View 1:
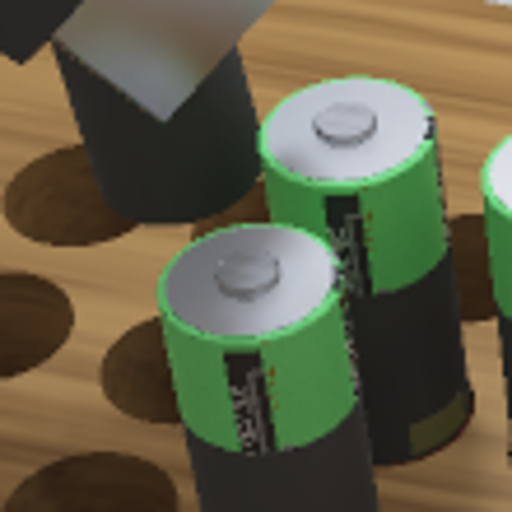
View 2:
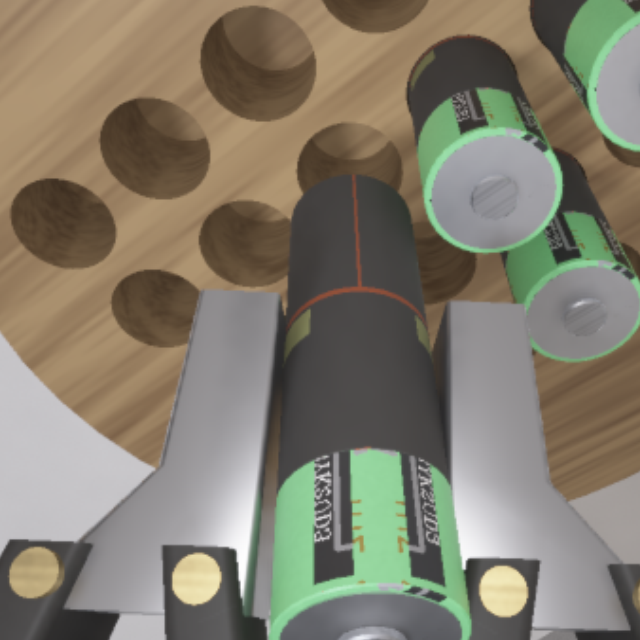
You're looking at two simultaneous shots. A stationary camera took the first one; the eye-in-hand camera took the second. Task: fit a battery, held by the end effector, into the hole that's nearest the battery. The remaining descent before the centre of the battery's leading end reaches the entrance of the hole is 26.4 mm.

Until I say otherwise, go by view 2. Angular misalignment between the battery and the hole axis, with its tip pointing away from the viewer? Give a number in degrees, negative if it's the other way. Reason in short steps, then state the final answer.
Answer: If it were straight, the battery would be seen about 29° from end-on
It's seen about 35° from end-on
Its back end leans 35 - 29 = 6° away from the viewer, so its tip points toward the viewer
Answer: -6
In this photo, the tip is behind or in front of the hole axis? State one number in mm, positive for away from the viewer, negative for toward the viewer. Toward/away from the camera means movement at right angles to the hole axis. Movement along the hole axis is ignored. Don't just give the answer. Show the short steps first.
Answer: View 2: tip at (351, 225), hole at (349, 173)
View 1: tip at (182, 168), hole at (185, 366)
Let g be the gap along the axis, d the offset away from view 2's camera, and s the offset to the right in view 2
s ≈ 0.4 mm
In view 2 it looks 7.8 mm out along the axis: 0.43 g + 0.9 d = 7.8
In view 1 it looks 20.6 mm out along the axis: 0.76 g - 0.21 d - 0.62 s = 20.6
Solving: g = 26.3 mm, d = -3.9 mm
Answer: -3.9
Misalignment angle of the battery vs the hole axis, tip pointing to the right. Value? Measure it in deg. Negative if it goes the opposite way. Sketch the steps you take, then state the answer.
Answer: Tip at (351, 225)
50 mm back along its center line: (364, 501)
If it were straight, that would be at (348, 470)
The difference has a component of 17.1 px to the right
At about 9.79 px/mm, that's 17.1 / 9.79 = 1.7 mm
Its back end leans asin(1.7 / 50) = 2° that way, so its tip points to the left
Answer: -2
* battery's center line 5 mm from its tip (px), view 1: (171, 133)
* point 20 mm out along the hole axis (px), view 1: (157, 226)
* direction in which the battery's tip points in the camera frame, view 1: [0.12, 0.62, 0.77]
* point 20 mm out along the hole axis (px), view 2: (348, 227)
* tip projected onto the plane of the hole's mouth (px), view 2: (352, 153)
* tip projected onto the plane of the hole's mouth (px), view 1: (218, 354)
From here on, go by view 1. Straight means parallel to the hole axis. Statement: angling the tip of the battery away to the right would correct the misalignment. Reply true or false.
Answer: false
